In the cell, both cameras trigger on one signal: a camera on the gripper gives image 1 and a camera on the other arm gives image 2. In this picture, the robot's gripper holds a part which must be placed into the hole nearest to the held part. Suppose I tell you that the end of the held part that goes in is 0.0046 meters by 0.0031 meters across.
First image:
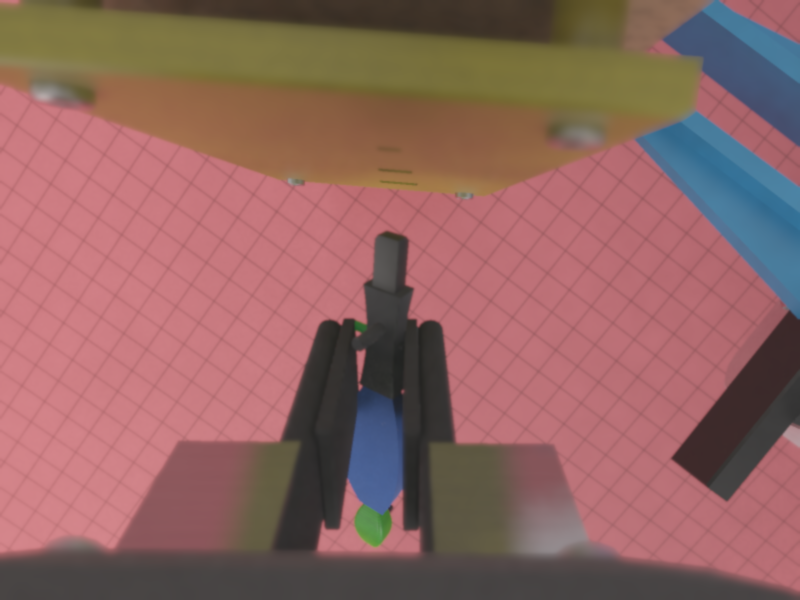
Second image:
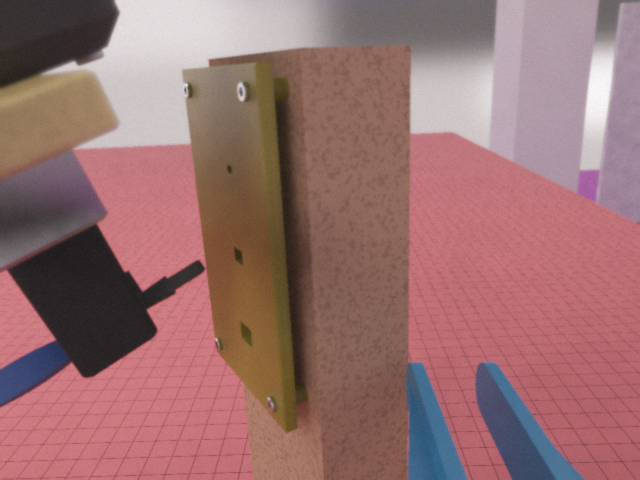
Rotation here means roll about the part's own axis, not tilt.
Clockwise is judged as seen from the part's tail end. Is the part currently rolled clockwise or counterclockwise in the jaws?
Counterclockwise
